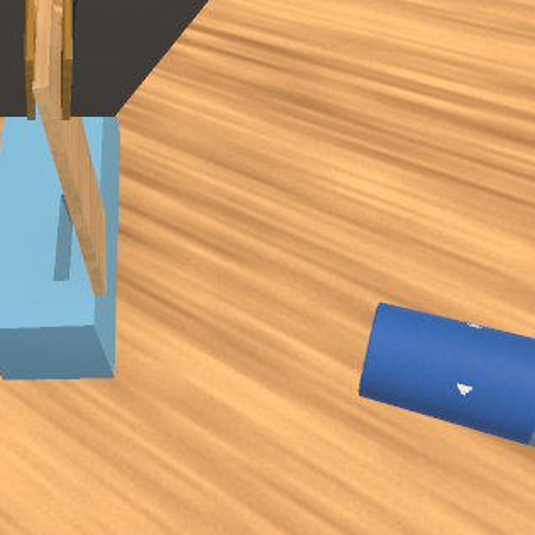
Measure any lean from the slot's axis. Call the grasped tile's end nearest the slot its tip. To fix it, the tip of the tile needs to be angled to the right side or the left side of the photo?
It needs to be angled to the right side.
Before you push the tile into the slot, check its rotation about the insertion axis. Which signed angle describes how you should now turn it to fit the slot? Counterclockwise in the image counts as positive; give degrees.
-3°
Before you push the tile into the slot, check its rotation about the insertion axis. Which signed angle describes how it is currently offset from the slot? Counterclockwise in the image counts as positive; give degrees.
+3°
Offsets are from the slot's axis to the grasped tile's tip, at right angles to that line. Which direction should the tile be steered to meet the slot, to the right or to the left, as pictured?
It should be steered to the left.
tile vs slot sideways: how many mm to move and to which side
5.9 mm, left
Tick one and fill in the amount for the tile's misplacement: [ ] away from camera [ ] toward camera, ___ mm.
Toward camera, 7.7 mm
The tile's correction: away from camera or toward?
Away from the camera.
